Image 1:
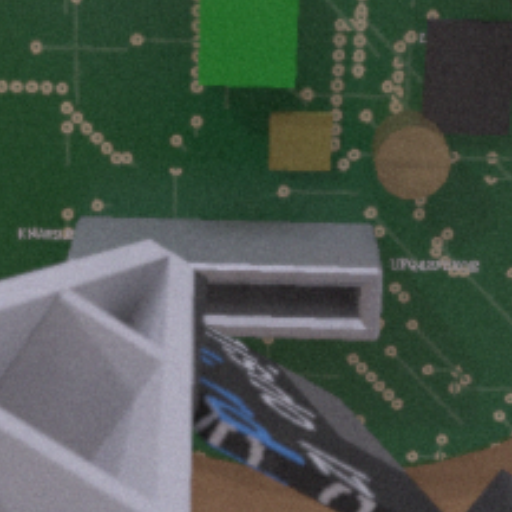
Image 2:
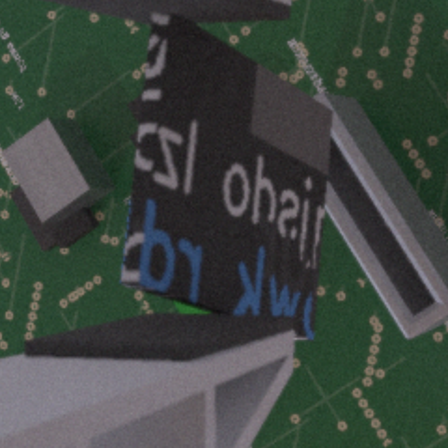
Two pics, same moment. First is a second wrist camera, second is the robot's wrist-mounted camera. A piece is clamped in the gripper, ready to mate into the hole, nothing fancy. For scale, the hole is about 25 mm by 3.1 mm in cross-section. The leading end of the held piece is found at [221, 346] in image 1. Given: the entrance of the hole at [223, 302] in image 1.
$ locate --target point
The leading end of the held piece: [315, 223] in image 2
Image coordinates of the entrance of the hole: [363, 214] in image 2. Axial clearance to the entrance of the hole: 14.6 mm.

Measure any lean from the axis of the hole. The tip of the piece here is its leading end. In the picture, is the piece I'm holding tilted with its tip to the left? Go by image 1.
Yes
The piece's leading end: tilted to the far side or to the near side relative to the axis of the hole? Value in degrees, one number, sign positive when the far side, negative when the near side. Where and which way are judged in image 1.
1
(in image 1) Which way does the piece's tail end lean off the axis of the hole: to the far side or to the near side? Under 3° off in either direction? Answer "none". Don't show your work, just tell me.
none
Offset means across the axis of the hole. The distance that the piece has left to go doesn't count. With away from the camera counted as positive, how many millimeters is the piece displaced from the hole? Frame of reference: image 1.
-1 mm
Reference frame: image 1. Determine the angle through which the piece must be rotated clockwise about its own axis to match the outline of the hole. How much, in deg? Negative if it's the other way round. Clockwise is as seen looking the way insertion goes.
-33
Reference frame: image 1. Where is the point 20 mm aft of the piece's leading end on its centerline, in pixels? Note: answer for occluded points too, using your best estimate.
[296, 437]
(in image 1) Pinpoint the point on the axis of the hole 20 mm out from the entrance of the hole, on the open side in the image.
[219, 384]
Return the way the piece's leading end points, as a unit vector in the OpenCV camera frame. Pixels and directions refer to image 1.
[-0.28, -0.38, 0.88]
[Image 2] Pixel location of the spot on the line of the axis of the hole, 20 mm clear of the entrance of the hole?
[309, 219]
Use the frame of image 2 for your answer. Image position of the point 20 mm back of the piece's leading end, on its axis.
[217, 177]
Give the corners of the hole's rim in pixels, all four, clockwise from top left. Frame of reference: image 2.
[293, 129], [316, 113], [435, 302], [411, 317]
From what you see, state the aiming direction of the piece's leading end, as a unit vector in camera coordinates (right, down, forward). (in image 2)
[0.44, 0.25, 0.86]
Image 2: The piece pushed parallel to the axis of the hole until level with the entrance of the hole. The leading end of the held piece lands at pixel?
[354, 219]
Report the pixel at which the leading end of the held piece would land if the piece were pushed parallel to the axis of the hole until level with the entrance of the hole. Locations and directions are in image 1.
[224, 289]
